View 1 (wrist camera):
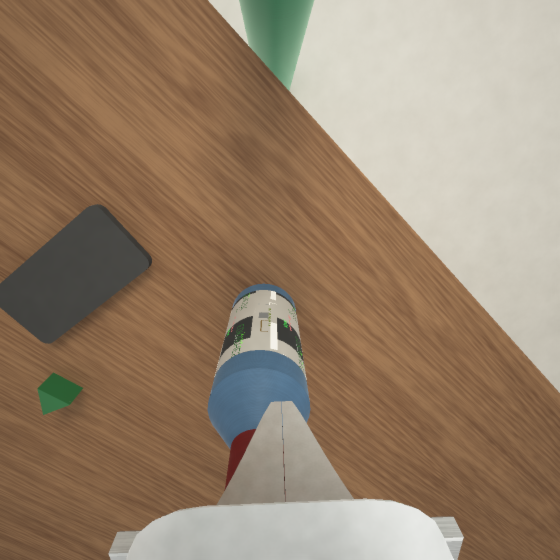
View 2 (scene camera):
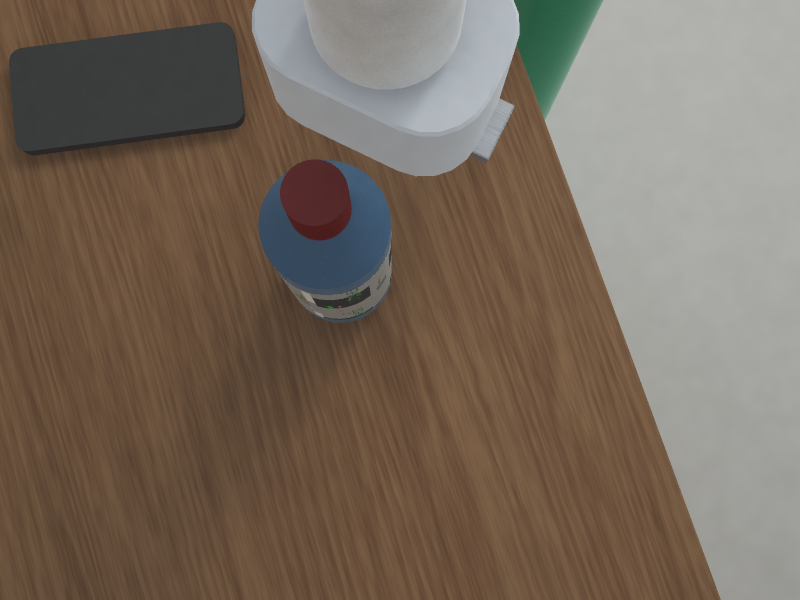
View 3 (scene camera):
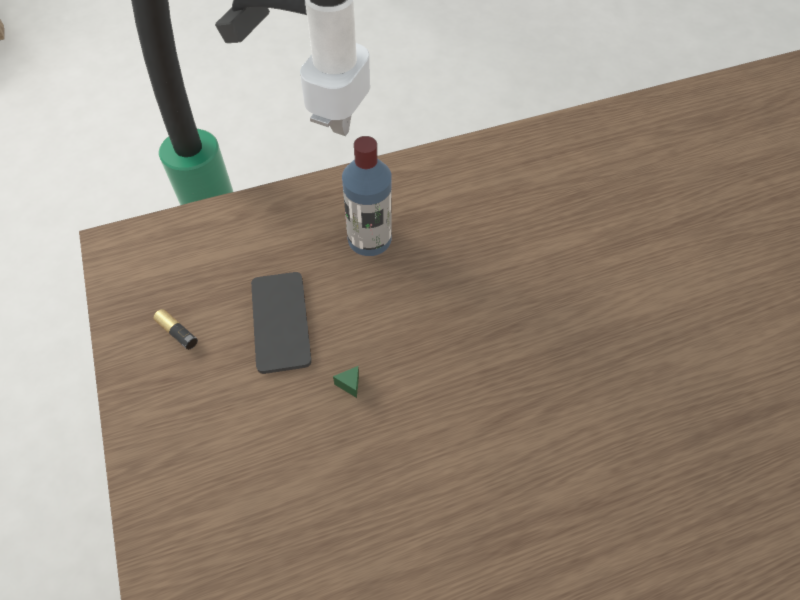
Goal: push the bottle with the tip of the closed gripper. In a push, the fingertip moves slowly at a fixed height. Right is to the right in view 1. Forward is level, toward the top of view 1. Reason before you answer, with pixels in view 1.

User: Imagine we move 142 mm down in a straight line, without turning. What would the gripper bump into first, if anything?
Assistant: Path of the gripper's tip: [282, 415] to [277, 286]
Height above the table: 172 mm to 30 mm
After 46 mm, the body of the gripper hits the bottle at [237, 482].
Answer: The bottle
